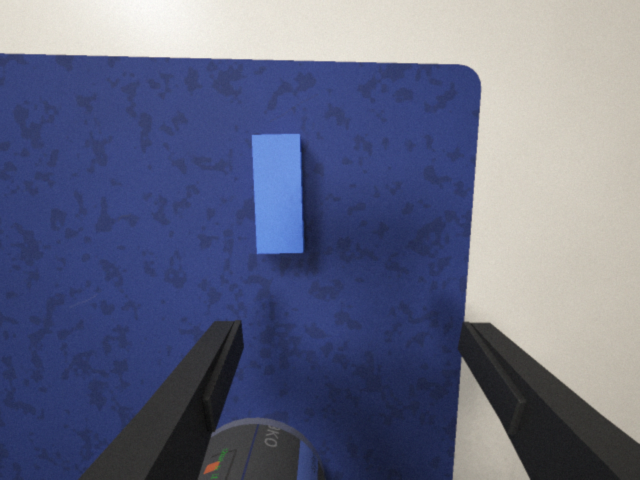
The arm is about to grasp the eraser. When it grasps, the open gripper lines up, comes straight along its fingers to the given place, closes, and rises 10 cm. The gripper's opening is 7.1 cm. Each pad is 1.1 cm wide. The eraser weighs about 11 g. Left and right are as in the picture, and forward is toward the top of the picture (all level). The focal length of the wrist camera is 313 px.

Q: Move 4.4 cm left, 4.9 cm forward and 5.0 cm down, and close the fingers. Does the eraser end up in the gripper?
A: Yes
